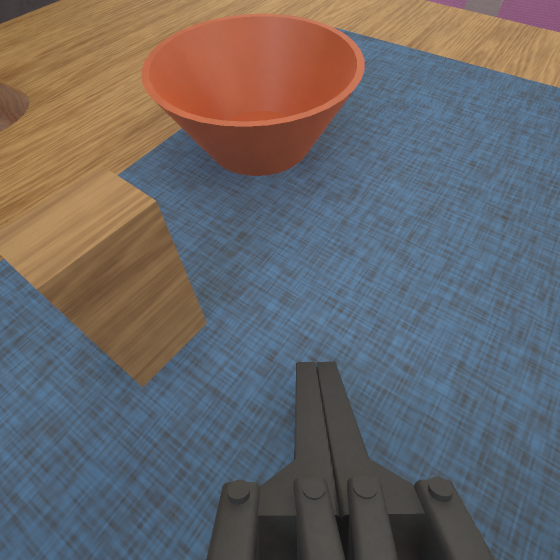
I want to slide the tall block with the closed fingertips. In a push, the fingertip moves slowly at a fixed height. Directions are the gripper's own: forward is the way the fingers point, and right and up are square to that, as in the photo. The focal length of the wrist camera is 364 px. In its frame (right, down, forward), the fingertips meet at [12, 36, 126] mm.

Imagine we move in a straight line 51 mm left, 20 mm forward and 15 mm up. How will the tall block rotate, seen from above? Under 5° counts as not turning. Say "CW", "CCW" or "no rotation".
CCW
